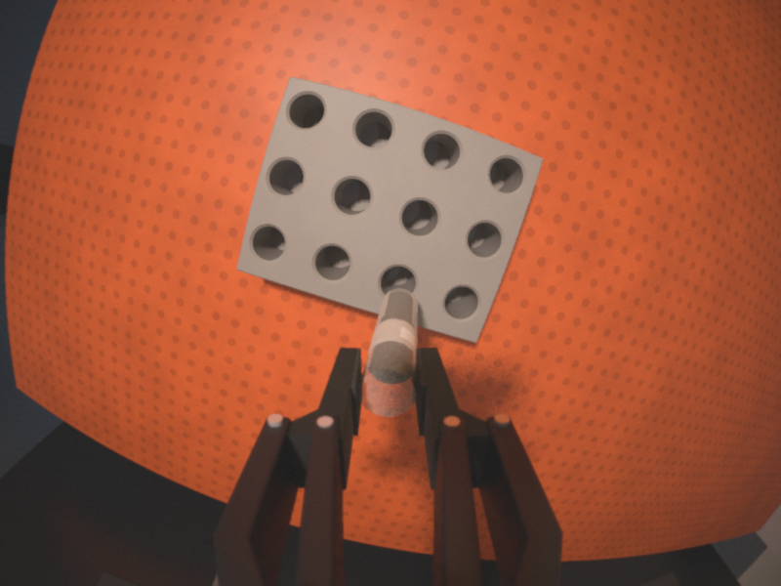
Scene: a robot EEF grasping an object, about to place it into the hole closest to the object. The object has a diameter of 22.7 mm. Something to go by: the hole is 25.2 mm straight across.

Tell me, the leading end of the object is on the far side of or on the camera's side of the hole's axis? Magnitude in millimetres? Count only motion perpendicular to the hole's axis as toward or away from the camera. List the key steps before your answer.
Leading end at [399, 304], hole at [398, 284]
Gap along the axis ≈ 29.1 mm
Pushed straight in, it lands at [398, 292]
Its miss has a component of 8.1 px away from the camera
Scale that way ≈ 1.36 px/mm
Offset = 8.1 / 1.36 = 6.0 mm
=> 6.0 mm to the far side

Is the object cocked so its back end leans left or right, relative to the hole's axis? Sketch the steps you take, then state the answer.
Leading end at [399, 304]
50 mm back along its center line: [395, 338]
If it were straight, that would be at [402, 334]
The difference has a component of 8.0 px left
At about 1.95 px/mm, that's 8.0 / 1.95 = 4.1 mm
Its back end leans asin(4.1 / 50) = 5° that way, so its leading end points right
=> left

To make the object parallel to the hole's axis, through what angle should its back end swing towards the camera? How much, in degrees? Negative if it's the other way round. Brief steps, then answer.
Leading end at [399, 304]
50 mm back along its center line: [395, 338]
If it were straight, that would be at [402, 334]
The difference has a component of 3.8 px away from the camera
At about 1.79 px/mm, that's 3.8 / 1.79 = 2.1 mm
Its back end leans asin(2.1 / 50) = 2° that way, so its leading end points towards the camera
=> 2
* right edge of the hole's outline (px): [415, 282]
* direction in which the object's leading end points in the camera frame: [0.08, -0.29, 0.95]
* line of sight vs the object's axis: 21°
